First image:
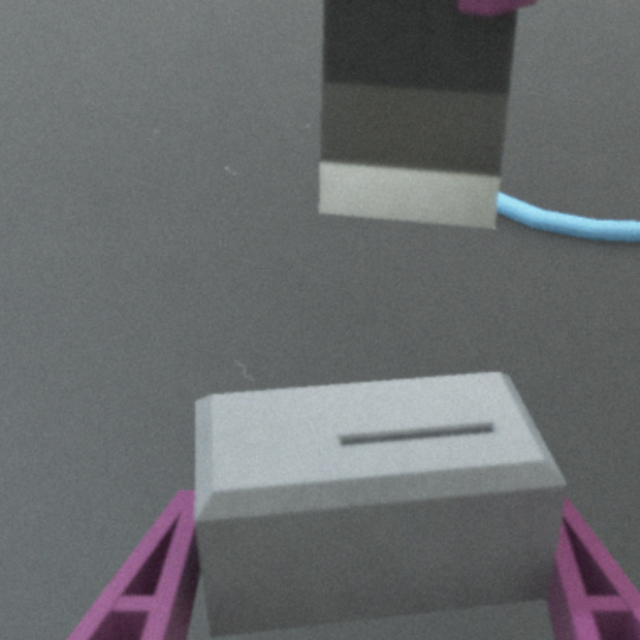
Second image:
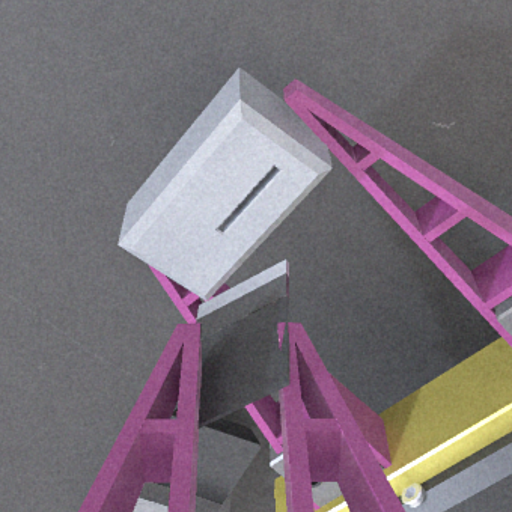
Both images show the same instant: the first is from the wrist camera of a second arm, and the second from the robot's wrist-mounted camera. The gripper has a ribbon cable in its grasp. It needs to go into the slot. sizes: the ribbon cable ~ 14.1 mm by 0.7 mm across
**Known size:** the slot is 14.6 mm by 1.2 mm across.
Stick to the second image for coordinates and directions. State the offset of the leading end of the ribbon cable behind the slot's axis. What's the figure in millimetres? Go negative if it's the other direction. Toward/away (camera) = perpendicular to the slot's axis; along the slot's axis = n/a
1
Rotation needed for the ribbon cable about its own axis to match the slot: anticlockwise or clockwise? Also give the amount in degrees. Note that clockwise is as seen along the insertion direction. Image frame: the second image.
19° anticlockwise
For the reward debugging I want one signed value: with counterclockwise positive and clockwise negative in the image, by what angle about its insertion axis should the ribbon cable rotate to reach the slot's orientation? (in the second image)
19°
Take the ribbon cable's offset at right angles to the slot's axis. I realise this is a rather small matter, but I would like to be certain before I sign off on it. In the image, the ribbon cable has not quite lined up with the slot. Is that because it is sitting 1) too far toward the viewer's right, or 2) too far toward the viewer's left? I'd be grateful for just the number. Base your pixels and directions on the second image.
2
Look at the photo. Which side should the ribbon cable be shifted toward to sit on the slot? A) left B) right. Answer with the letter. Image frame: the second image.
B
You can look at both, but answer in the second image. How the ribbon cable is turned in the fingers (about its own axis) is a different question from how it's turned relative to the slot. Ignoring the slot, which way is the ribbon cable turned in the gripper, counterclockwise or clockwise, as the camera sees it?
It's turned counterclockwise in the gripper.
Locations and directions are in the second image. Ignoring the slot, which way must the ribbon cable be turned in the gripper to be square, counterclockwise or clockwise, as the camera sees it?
It must be turned clockwise in the gripper.
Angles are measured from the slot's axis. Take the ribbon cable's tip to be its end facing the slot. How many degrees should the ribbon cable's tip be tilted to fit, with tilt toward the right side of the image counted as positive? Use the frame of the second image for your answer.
-3°
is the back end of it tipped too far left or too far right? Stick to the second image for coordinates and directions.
left
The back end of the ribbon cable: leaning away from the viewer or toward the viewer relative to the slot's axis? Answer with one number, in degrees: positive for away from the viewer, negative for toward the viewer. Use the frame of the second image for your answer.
-7
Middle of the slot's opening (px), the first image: (418, 433)
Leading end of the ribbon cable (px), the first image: (406, 219)
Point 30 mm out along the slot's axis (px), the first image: (432, 108)
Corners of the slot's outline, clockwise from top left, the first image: (340, 436), (492, 423), (495, 430), (342, 444)
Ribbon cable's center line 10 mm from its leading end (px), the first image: (414, 88)
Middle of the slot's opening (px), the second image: (248, 200)
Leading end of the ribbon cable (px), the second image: (243, 284)
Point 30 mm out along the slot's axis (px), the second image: (252, 314)
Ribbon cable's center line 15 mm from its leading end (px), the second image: (237, 342)
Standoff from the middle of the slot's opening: 21 mm
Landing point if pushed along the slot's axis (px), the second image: (241, 208)
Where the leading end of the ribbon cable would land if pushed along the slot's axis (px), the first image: (400, 435)
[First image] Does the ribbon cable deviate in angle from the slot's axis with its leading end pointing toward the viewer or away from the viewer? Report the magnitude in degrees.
7° toward
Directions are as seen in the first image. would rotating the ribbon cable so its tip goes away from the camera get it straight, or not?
yes
